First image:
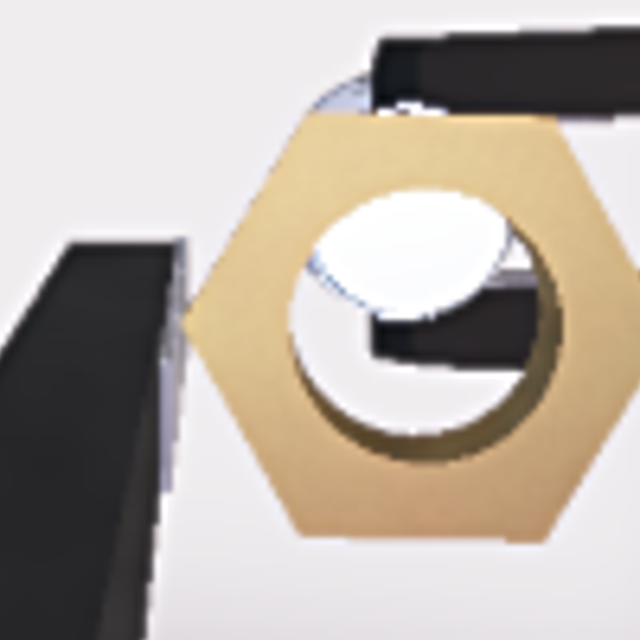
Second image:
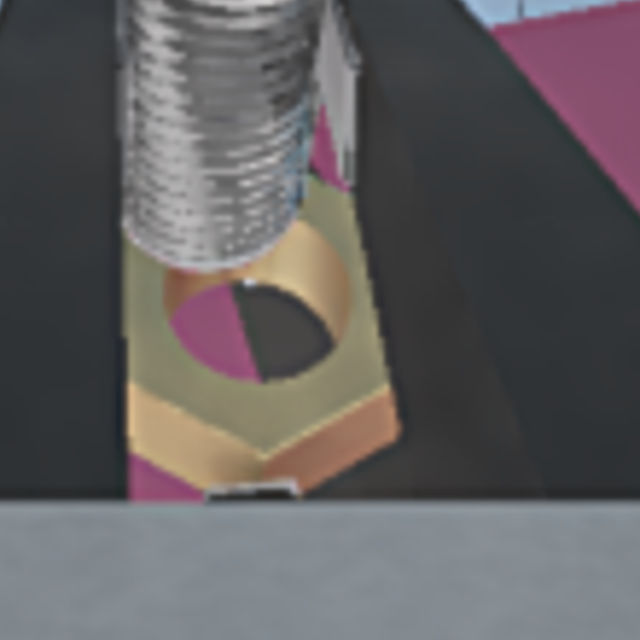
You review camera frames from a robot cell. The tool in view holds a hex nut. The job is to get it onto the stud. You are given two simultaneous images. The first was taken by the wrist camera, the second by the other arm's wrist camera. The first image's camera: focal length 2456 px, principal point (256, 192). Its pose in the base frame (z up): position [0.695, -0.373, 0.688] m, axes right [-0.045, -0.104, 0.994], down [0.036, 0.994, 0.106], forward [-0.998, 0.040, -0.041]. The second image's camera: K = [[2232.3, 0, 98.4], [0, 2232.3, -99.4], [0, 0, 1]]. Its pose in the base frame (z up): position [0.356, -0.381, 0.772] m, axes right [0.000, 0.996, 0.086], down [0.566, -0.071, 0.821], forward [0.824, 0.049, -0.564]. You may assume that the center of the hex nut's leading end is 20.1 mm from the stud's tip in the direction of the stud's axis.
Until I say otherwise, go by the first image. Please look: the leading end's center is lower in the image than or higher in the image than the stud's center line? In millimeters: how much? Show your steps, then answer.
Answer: Leading end at (415, 309), stud at (408, 214)
Gap along the axis ≈ 20.1 mm
Pushed straight on, it lands at (410, 286)
Its miss has a component of 72.0 px toward the bottom of the picture
Scale that way ≈ 13.55 px/mm
Offset = 72.0 / 13.55 = 5.3 mm
Final answer: lower, 5.3 mm
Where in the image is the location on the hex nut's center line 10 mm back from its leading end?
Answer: (423, 323)
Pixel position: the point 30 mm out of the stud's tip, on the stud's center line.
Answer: (414, 236)
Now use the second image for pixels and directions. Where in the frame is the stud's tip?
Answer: (205, 184)
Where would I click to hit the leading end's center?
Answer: (257, 294)
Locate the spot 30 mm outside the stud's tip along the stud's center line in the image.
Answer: (191, 337)
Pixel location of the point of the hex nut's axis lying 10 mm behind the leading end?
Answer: (251, 344)
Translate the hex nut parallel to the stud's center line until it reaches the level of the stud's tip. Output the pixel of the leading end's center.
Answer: (272, 188)
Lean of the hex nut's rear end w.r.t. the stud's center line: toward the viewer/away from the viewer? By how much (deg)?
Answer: toward, 2°
